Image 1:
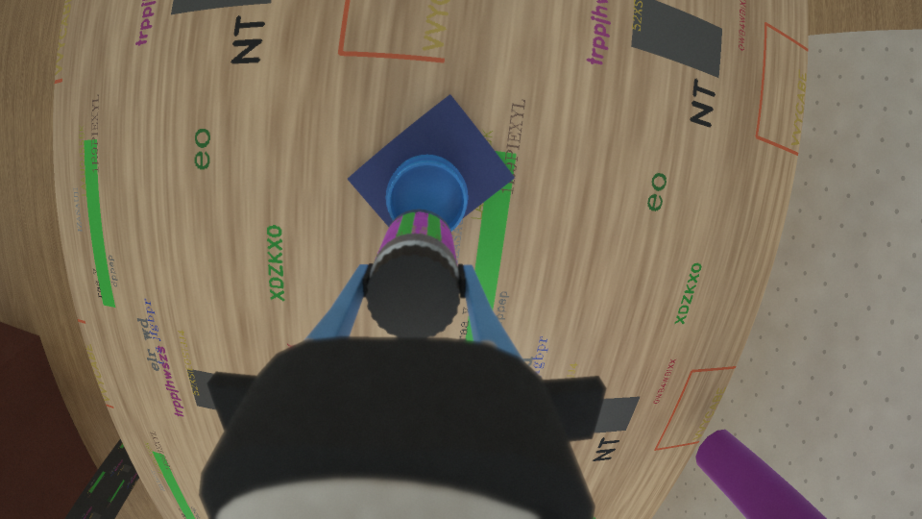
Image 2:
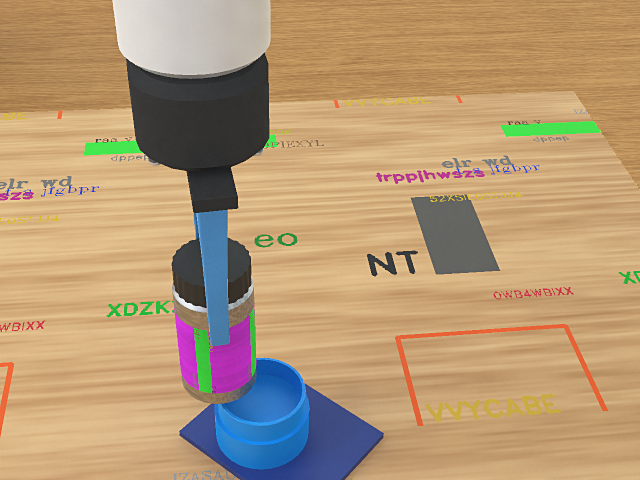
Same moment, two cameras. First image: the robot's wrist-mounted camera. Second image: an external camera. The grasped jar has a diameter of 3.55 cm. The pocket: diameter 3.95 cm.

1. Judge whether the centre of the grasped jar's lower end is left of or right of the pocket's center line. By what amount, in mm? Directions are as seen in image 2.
left, 19.9 mm

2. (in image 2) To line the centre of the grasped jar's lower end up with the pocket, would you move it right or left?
right

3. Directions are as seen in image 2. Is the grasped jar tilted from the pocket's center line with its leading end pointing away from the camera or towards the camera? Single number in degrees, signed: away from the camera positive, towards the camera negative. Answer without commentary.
-1.2

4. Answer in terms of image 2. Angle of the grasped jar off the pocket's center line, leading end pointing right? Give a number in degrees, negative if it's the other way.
0.2
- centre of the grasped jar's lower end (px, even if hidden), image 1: (419, 241)
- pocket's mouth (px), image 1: (427, 201)
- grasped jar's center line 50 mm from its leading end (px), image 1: (415, 275)
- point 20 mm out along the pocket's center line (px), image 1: (427, 209)
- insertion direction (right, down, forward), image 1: [-0.09, -0.32, 0.94]
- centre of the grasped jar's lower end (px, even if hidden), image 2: (219, 378)
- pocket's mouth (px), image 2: (261, 389)
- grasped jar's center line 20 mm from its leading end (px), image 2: (217, 348)
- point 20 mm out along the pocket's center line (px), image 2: (261, 361)
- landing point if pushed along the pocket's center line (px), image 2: (220, 389)
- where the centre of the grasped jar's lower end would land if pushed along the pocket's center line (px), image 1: (419, 237)

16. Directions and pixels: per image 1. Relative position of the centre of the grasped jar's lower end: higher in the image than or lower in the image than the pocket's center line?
lower

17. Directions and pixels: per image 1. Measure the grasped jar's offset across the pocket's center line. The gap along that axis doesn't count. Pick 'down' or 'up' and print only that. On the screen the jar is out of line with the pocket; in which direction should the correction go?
up
